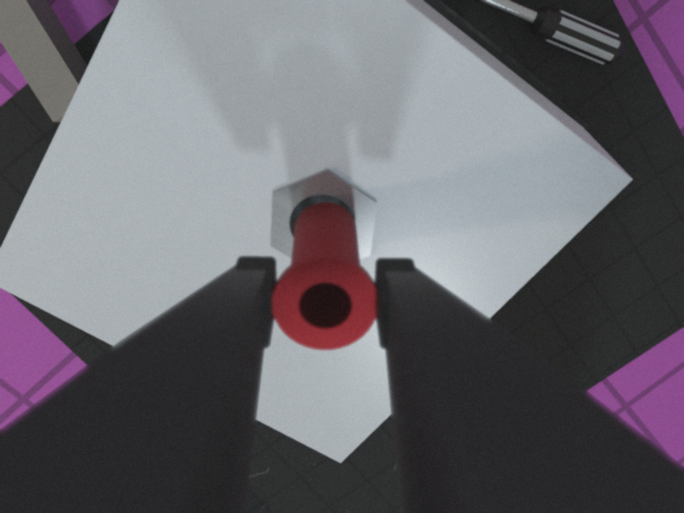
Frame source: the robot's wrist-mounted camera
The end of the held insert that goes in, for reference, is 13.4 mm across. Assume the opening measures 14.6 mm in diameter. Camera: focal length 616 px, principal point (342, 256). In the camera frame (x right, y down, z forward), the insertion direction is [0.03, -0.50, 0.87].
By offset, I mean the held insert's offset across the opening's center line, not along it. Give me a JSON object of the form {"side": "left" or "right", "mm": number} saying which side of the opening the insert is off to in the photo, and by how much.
{"side": "right", "mm": 1}
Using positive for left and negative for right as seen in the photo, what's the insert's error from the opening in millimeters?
-1 mm
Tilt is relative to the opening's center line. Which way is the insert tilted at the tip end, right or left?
Left
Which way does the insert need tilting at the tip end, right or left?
Right
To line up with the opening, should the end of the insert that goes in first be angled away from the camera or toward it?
toward
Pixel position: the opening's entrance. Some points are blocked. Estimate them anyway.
(322, 225)
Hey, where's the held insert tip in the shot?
(325, 231)
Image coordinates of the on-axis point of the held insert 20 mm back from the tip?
(325, 274)
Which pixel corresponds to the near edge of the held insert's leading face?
(329, 202)
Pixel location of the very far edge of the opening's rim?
(319, 253)
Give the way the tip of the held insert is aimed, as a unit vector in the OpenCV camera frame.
[-0.02, -0.44, 0.90]
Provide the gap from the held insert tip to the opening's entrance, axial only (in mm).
3
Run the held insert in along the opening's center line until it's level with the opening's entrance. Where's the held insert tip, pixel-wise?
(326, 225)
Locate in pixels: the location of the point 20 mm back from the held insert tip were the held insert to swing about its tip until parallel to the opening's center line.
(319, 280)
